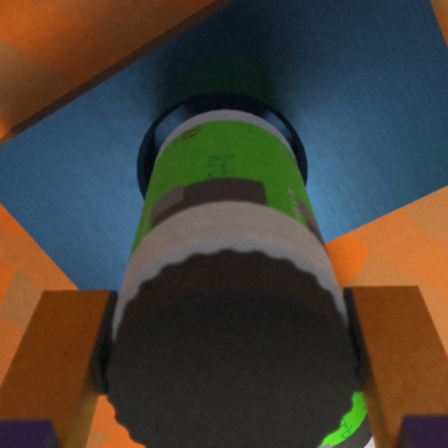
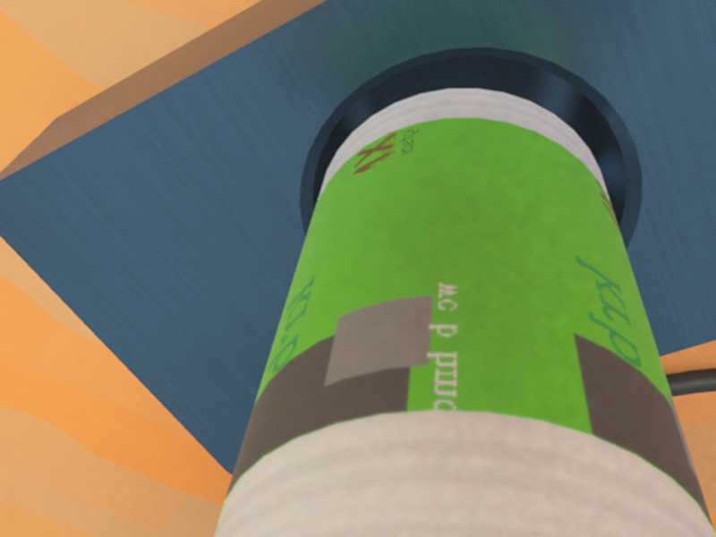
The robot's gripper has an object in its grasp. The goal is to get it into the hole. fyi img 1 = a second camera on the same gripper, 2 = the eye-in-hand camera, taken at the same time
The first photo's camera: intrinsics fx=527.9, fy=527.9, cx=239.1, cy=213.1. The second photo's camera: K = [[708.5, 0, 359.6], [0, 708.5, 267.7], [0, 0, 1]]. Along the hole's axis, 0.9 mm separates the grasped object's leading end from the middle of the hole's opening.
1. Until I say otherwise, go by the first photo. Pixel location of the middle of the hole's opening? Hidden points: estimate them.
(222, 175)

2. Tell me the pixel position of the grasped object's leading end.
(226, 177)

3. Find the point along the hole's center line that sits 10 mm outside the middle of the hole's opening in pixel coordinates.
(221, 189)

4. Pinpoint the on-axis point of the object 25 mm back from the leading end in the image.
(227, 212)

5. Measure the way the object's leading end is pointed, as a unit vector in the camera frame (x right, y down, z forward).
[-0.04, -0.47, 0.88]

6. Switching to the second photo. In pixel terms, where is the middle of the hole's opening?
(466, 213)

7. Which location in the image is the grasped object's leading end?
(459, 216)

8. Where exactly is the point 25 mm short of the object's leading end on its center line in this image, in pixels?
(458, 313)

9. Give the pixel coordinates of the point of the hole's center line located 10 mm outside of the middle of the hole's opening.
(468, 247)

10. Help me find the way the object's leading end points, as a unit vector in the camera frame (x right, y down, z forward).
[0.11, -0.60, 0.79]

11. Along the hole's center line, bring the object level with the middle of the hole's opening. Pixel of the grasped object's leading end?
(458, 213)

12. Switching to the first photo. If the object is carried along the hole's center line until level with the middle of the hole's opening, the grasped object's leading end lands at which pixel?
(226, 175)

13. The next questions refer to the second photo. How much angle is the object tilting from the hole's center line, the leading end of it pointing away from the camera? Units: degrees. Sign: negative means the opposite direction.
-0.7

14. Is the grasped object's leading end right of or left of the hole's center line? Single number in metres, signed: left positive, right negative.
0.0012

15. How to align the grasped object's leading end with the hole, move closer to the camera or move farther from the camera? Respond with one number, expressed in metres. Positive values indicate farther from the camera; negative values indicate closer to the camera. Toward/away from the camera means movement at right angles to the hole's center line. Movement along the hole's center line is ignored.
0.0002

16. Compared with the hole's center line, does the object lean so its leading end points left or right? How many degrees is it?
1.9 degrees right

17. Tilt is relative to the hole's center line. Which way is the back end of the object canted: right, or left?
It's canted left.

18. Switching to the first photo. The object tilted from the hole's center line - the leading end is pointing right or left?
left

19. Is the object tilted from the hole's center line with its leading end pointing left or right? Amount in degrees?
1.7 degrees left

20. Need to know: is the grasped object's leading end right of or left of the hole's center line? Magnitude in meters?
0.0012 m right

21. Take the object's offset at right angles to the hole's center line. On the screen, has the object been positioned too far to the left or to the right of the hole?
It has been positioned too far to the right.
